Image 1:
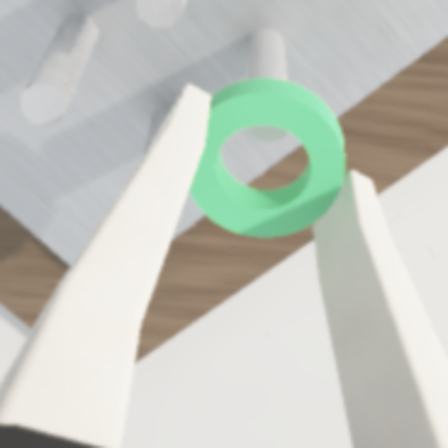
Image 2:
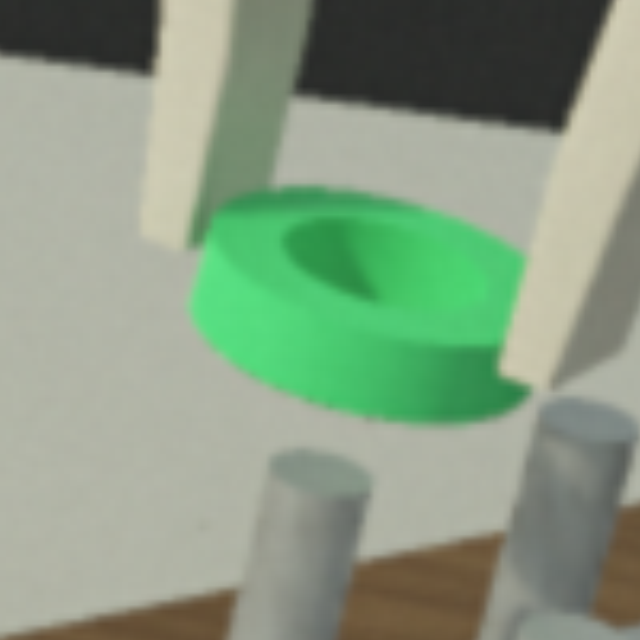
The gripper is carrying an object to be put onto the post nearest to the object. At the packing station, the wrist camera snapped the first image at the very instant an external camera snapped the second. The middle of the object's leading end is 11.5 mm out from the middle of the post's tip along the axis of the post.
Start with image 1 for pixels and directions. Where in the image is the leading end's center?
[265, 150]

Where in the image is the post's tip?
[268, 122]

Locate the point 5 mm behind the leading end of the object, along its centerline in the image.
[264, 162]

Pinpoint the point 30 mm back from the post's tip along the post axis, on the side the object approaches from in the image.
[271, 201]

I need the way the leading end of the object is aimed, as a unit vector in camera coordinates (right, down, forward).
[0.05, -0.47, 0.88]

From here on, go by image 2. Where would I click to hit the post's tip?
[320, 472]

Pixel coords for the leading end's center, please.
[360, 344]

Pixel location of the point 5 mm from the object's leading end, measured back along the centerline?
[377, 287]

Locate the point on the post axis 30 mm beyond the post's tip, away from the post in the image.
[402, 126]

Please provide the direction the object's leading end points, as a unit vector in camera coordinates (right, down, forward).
[-0.16, 0.81, 0.57]

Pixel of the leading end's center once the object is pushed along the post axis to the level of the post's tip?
[329, 473]

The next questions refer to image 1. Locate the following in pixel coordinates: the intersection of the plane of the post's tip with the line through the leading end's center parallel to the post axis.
[264, 122]

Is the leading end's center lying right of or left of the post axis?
left

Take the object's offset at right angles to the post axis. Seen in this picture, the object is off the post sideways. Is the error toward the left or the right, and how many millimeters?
Toward the left, 0.7 mm
